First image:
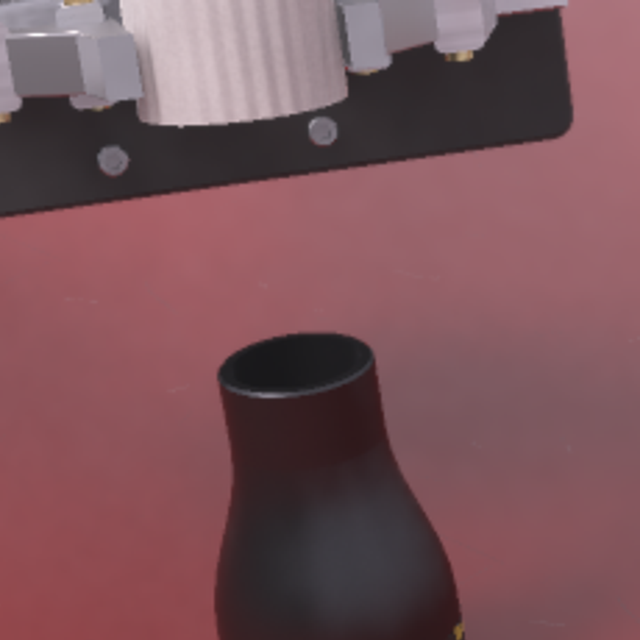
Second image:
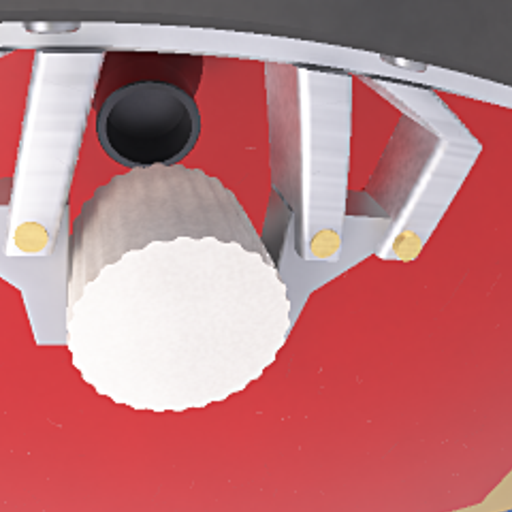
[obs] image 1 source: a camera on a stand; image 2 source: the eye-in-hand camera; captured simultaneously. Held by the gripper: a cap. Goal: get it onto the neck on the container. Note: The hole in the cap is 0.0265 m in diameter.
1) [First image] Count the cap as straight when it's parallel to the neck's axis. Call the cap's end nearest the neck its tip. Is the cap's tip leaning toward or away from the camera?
It's leaning toward the camera.
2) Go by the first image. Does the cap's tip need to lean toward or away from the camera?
It needs to lean away from the camera.
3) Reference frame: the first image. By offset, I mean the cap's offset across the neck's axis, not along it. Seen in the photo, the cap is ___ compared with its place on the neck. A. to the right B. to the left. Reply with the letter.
B
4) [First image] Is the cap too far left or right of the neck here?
left
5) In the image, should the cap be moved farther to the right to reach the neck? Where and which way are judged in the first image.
Yes
